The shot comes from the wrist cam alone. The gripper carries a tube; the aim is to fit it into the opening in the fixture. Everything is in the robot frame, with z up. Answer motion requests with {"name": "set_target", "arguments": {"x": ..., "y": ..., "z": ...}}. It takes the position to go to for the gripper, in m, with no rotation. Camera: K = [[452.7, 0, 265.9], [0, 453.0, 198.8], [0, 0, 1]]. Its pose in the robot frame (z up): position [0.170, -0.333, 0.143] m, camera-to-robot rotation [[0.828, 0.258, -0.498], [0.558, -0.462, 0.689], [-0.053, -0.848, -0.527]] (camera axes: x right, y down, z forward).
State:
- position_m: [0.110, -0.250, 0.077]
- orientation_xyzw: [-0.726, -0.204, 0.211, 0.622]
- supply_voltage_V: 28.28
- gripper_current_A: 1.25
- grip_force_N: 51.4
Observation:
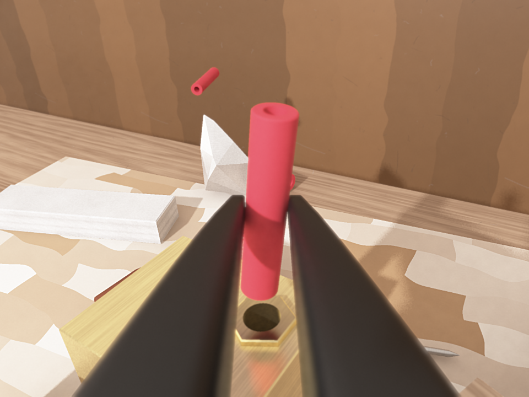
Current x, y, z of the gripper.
[0.110, -0.250, 0.077]
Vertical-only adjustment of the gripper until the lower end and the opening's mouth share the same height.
{"name": "set_target", "arguments": {"x": 0.110, "y": -0.250, "z": 0.065}}
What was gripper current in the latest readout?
1.25 A
